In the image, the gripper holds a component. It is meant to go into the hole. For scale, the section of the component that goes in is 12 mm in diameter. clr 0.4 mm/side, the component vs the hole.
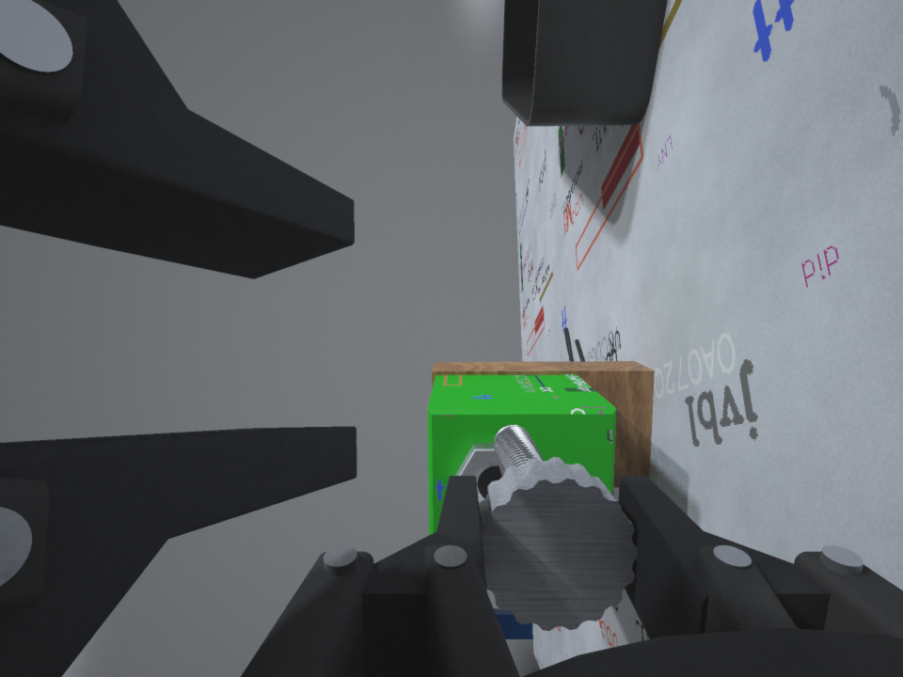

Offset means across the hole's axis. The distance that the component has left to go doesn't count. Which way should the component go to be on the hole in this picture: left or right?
left
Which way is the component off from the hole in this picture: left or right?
right
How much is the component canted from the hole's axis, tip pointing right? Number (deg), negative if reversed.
-1
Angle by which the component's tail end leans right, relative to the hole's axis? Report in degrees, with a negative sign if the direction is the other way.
1
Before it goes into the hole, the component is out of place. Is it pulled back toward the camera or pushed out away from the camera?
Pulled back
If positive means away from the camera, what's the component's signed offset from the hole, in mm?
-15.3 mm
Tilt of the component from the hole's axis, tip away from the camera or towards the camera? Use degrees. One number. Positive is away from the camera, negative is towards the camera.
1
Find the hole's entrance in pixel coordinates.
[497, 486]
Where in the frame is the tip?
[512, 442]
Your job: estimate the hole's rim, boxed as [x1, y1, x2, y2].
[477, 468, 516, 505]
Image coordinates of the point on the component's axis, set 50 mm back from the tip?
[542, 517]
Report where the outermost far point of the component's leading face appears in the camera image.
[516, 460]
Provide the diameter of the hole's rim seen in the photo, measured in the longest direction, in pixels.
39 px
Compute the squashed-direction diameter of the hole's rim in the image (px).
37 px
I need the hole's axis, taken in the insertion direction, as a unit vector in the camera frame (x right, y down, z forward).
[0.02, -0.13, 0.99]
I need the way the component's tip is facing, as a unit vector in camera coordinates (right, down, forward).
[0.00, -0.10, 1.00]
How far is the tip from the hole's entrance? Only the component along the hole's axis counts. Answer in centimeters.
0.50 cm
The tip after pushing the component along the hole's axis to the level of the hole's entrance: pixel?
[510, 437]
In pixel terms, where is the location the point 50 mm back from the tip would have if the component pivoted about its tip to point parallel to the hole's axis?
[537, 523]
